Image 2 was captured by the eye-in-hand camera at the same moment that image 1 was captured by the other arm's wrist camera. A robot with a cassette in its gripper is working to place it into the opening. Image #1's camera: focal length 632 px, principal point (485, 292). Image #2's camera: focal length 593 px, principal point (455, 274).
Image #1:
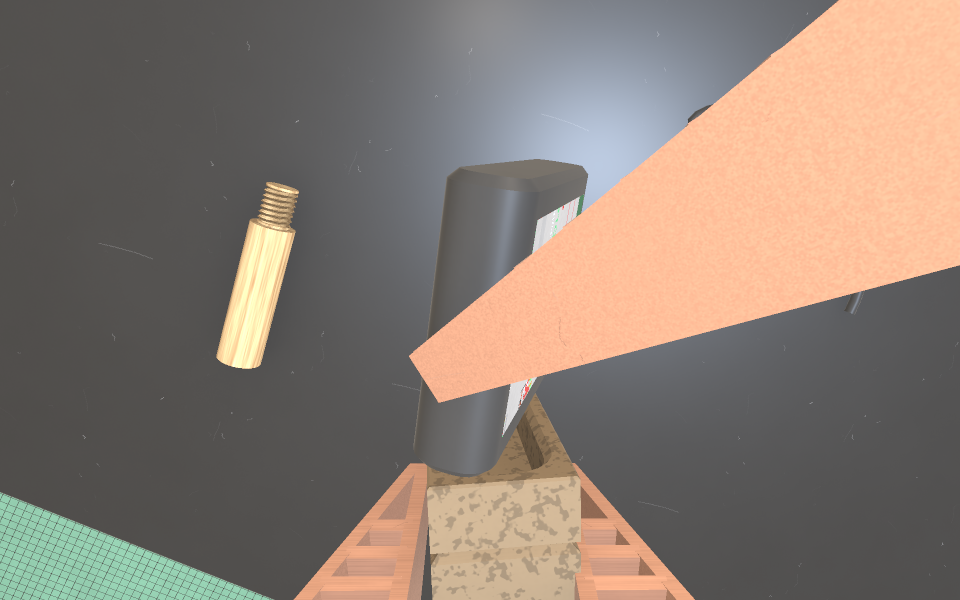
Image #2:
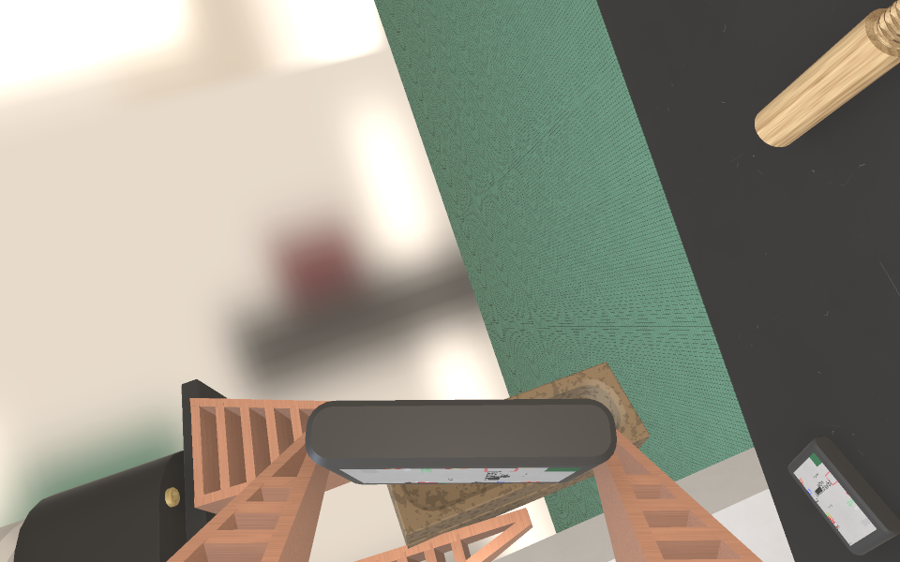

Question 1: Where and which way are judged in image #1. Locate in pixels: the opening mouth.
(483, 404)
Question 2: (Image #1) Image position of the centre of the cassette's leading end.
(497, 398)
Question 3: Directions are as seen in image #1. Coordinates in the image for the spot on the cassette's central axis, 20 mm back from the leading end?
(514, 289)
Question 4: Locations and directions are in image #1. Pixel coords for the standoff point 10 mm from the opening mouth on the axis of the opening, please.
(482, 356)
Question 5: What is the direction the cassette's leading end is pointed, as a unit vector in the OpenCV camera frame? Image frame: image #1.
[-0.14, 0.95, 0.26]
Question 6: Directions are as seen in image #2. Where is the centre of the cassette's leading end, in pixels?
(460, 458)
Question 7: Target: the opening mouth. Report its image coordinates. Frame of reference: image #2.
(515, 440)
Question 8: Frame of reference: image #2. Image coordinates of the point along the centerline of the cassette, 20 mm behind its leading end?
(460, 446)
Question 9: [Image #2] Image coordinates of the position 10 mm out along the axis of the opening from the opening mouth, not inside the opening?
(520, 426)
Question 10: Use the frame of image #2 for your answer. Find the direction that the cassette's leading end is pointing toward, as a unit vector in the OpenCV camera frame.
[0.01, 0.41, 0.91]
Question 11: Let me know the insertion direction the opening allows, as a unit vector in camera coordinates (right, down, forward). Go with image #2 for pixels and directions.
[-0.03, 0.57, 0.82]
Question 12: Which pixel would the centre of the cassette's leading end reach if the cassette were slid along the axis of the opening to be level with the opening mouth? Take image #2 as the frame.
(459, 466)
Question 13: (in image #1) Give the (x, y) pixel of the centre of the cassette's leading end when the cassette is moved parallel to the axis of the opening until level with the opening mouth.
(498, 434)
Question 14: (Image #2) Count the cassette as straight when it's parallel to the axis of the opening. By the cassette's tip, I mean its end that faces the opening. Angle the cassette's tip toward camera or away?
toward
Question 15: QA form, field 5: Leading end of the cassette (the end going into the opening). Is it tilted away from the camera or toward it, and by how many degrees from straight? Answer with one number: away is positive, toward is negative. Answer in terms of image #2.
11°
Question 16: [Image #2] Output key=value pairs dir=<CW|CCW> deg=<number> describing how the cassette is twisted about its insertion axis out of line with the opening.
dir=CW deg=21
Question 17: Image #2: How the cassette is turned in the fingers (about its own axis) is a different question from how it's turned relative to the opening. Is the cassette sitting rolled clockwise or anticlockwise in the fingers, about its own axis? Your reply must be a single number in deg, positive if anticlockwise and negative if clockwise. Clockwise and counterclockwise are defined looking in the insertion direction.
0
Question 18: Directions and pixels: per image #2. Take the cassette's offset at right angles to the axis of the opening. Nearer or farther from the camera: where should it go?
farther
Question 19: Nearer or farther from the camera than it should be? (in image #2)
nearer
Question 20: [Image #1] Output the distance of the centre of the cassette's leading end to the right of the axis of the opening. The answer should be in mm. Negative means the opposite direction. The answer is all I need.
2.6
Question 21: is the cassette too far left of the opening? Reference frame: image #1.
no
